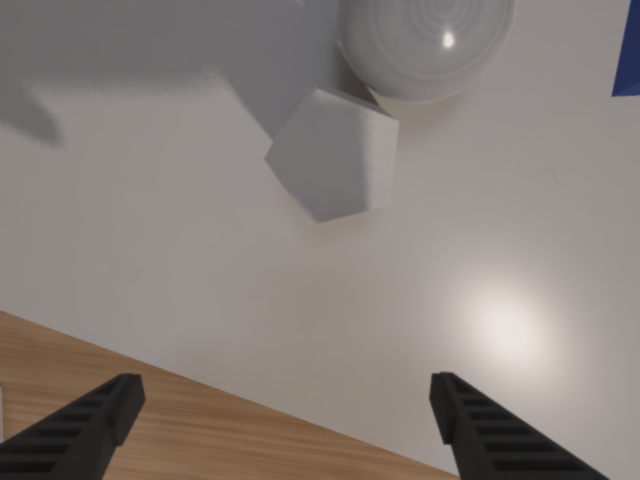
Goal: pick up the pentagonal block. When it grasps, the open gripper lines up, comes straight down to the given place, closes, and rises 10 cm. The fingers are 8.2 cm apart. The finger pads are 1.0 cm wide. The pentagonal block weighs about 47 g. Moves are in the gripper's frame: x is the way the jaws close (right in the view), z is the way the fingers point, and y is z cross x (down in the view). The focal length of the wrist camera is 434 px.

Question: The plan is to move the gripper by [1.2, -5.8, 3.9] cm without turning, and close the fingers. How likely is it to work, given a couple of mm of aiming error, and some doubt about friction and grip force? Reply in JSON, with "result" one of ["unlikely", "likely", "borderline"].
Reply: {"result": "likely"}

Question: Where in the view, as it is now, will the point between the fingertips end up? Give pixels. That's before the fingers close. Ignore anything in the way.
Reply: [327, 156]

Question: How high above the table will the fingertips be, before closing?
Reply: 4.0 cm

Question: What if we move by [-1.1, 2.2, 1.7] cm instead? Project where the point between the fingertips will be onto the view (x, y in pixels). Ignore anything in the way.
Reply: [261, 403]

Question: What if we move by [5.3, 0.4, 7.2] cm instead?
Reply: [419, 279]
